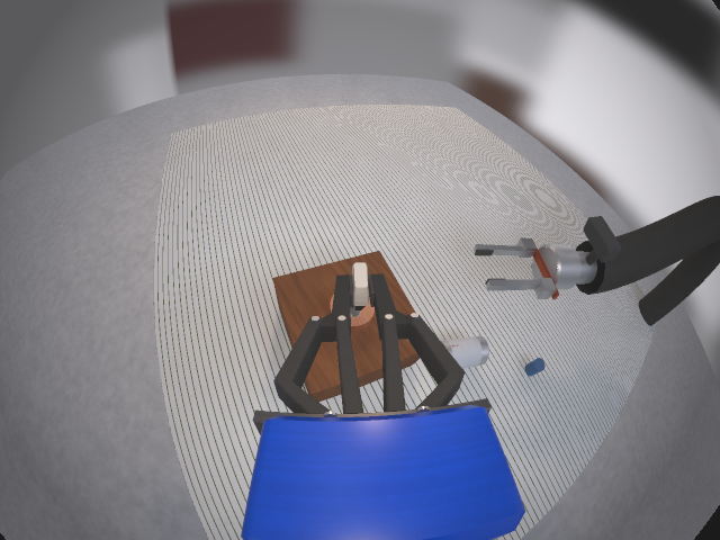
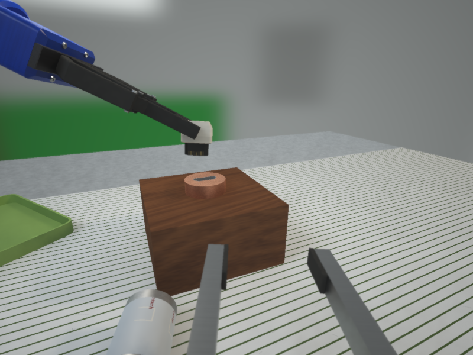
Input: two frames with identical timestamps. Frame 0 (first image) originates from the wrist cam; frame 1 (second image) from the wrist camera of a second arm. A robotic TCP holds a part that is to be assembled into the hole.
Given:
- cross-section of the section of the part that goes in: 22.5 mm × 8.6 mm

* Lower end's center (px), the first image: (359, 298)
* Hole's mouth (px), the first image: (352, 305)
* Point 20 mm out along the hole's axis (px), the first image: (355, 294)
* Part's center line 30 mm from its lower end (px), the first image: (360, 276)
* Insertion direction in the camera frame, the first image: [-0.12, 0.62, 0.78]
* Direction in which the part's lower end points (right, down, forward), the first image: [0.01, 0.66, 0.75]
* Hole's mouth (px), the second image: (205, 178)
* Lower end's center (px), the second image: (196, 155)
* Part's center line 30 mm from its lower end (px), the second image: (197, 123)
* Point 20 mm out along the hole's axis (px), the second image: (204, 159)
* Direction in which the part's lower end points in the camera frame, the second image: [-0.06, 0.97, 0.22]
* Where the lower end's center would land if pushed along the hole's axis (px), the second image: (197, 179)
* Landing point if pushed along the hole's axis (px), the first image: (355, 312)
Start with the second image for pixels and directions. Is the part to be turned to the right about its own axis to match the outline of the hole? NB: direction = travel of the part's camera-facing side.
Yes
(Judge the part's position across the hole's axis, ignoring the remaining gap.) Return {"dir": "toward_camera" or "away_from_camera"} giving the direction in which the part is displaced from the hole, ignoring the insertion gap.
{"dir": "toward_camera"}
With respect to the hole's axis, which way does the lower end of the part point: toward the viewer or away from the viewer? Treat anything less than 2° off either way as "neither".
Toward
